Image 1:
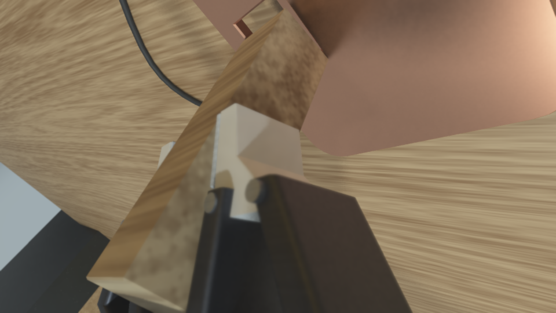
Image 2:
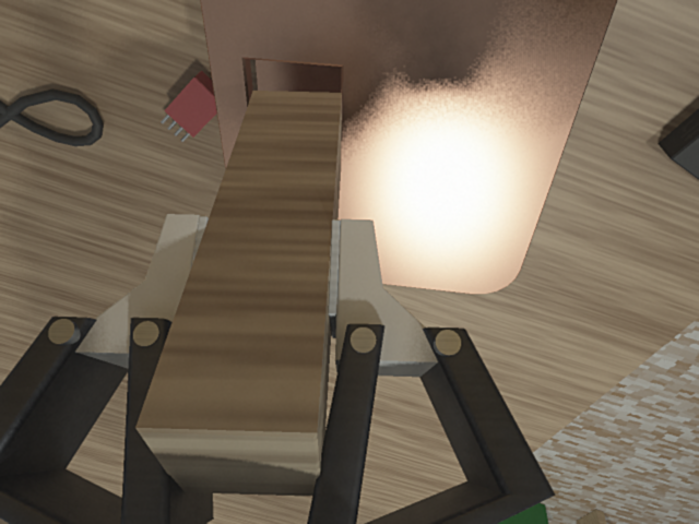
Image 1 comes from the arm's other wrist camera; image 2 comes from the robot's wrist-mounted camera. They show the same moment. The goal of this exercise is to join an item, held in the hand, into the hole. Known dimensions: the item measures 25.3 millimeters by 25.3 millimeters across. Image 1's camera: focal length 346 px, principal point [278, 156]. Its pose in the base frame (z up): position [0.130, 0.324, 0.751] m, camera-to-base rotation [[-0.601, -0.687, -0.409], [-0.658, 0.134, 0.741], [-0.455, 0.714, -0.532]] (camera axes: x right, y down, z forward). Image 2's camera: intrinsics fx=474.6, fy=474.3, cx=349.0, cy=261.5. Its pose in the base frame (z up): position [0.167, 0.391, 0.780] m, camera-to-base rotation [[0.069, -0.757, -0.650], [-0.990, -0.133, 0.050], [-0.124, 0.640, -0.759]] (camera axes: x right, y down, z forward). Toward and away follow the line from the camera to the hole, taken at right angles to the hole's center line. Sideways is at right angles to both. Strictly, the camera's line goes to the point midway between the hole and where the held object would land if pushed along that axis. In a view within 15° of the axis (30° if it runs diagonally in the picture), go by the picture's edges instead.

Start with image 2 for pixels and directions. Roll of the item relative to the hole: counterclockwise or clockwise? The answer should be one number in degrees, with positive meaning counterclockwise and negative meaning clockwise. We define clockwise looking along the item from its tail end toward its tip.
1
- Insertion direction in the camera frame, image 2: [0.12, -0.64, 0.76]
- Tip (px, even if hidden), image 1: [285, 49]
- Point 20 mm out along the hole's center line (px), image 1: [252, 67]
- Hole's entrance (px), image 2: [294, 111]
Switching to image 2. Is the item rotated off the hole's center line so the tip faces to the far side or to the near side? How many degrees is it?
2° to the near side
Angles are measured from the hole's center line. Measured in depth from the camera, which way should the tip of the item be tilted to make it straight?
Away from the camera
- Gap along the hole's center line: 2.6 mm
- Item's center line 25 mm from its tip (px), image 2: [291, 179]
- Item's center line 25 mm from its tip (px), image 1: [263, 90]
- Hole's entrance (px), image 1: [277, 38]
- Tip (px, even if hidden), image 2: [300, 130]
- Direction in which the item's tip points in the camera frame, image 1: [0.32, -0.76, 0.57]
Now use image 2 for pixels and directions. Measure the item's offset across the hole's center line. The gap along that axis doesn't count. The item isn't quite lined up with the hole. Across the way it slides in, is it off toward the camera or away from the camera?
away
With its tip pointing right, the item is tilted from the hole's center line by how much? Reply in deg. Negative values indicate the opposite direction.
-8
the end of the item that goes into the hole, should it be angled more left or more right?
right
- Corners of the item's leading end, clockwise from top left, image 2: [255, 91], [340, 93], [339, 164], [264, 162]
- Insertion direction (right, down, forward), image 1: [0.46, -0.71, 0.53]
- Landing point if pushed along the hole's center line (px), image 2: [301, 126]
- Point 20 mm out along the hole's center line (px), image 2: [278, 140]
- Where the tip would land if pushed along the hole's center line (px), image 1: [287, 45]
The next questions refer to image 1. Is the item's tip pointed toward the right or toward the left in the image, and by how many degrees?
Toward the left, 7°
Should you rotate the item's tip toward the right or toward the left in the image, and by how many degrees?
Toward the right, 7°
